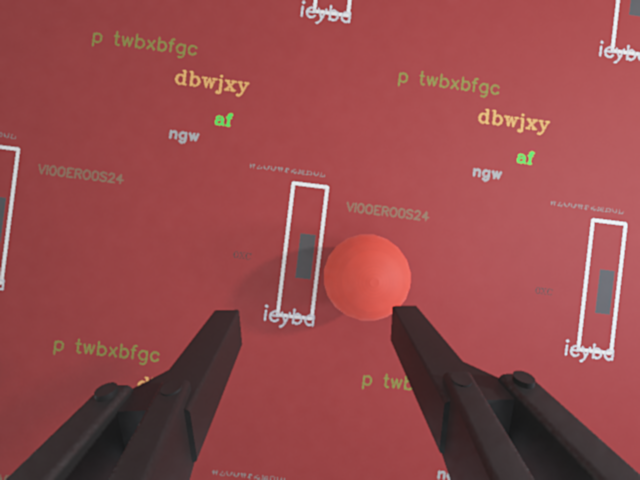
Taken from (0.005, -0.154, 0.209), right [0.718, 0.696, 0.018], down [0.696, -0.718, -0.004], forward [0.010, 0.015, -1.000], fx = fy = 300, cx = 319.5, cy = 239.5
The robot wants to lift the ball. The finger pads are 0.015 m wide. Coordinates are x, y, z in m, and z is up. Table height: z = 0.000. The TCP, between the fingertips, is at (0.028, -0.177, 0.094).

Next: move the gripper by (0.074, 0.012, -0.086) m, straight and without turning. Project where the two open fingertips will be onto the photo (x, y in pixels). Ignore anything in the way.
(363, 353) and (449, 351)

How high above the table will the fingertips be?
0.008 m

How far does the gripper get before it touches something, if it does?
All the way
